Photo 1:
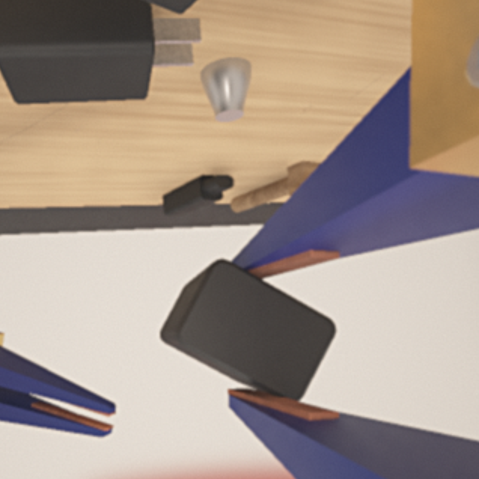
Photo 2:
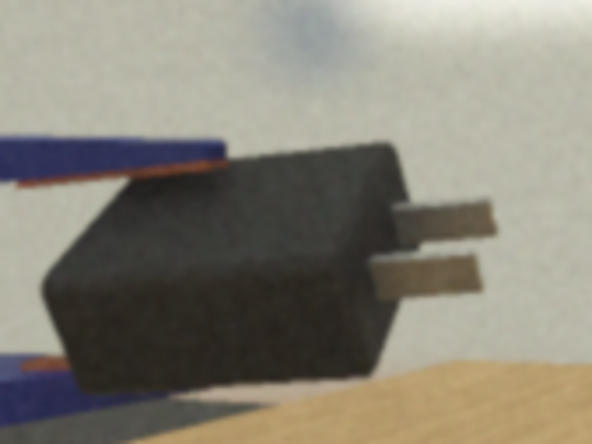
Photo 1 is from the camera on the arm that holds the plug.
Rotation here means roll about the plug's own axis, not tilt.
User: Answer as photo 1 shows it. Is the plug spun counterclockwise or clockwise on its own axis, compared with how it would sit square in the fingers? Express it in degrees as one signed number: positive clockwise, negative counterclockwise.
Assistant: 28.3
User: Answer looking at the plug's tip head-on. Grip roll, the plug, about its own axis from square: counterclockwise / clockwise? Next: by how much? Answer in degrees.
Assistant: Counterclockwise, 28.3°
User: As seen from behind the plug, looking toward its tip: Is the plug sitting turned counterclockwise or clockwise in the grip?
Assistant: Clockwise
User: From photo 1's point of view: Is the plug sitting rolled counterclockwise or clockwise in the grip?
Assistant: Clockwise
